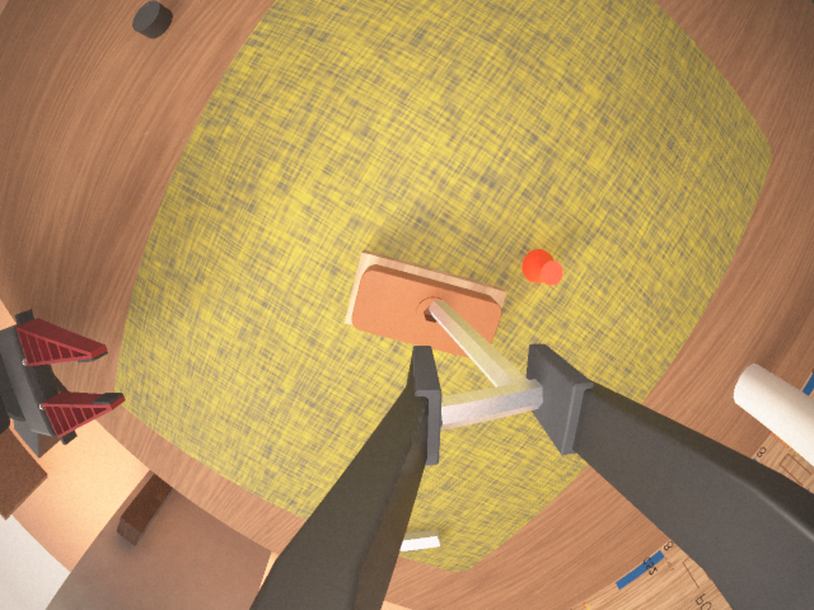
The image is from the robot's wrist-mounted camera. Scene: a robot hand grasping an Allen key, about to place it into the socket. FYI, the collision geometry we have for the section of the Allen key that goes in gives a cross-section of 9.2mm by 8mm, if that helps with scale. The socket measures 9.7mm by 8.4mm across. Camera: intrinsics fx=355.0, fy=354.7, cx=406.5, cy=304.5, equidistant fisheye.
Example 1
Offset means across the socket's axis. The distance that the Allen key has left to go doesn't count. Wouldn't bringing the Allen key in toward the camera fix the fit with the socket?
No
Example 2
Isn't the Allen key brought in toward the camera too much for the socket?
Yes
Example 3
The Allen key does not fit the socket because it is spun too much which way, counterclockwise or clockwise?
counterclockwise
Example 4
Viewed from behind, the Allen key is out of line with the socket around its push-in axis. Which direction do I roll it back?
Clockwise
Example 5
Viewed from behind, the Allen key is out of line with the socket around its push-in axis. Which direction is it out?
Counterclockwise
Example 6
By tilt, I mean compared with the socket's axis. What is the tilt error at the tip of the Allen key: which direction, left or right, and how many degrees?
Left, 13.2°
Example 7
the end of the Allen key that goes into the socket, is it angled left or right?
left
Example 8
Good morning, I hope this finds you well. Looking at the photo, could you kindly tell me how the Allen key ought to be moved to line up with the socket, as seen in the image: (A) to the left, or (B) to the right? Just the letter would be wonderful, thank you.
A
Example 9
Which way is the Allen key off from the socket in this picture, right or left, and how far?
Right, 2.8 mm
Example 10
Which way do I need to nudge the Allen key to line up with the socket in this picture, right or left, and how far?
Left, 2.8 mm
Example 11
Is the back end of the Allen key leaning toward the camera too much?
No
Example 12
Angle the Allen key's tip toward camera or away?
away
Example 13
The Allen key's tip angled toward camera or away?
toward
